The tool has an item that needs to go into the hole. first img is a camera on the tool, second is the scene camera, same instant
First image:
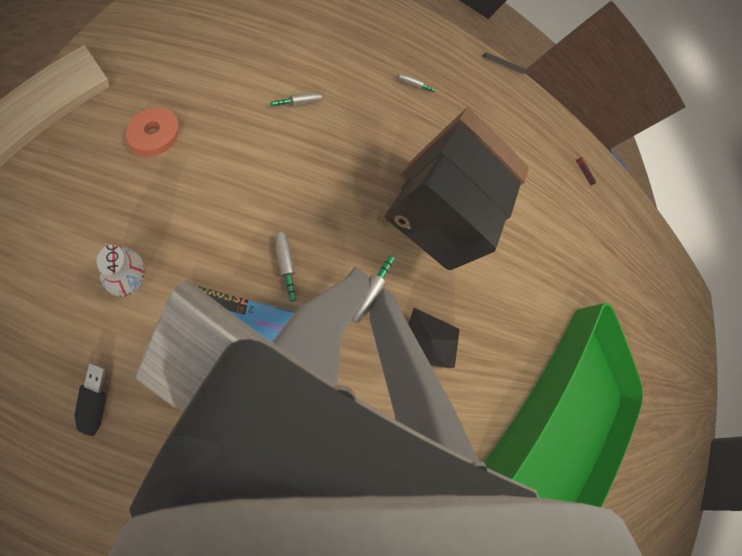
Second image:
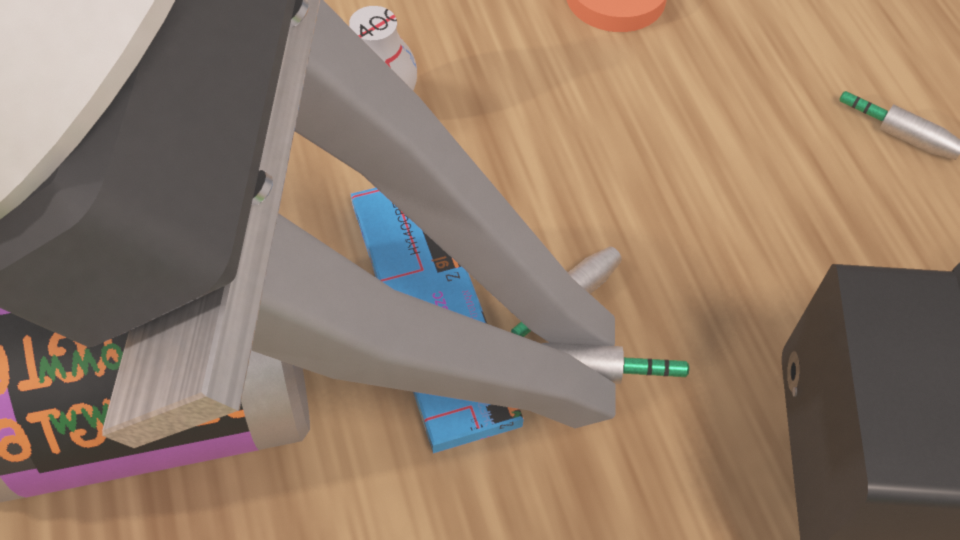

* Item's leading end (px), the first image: x=392, y=257
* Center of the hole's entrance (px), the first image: x=401, y=221
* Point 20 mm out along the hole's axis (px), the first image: x=384, y=249
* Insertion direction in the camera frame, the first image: [0.47, -0.77, 0.44]
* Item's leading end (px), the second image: x=688, y=369
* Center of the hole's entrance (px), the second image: x=793, y=371
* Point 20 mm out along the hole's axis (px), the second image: x=700, y=365
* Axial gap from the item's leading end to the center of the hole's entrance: 23.8 mm
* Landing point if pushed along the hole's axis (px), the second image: x=802, y=376
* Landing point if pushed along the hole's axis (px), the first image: x=412, y=222
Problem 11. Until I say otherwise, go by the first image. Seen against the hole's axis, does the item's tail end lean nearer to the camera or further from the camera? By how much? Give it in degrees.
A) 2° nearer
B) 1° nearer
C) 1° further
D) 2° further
D
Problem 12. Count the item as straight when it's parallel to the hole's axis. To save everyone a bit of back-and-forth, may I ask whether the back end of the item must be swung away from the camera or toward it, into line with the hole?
Toward
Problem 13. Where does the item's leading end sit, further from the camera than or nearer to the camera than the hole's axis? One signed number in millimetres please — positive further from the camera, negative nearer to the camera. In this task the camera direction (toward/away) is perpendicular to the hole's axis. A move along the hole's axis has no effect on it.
-4.1
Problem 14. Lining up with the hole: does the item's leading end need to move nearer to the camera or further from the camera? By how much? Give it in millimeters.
Further, 4.1 mm
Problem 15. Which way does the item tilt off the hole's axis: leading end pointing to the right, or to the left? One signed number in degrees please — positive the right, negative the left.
1
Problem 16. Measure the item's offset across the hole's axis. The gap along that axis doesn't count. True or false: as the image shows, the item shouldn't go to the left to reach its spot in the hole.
False
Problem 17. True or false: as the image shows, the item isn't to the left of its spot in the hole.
True
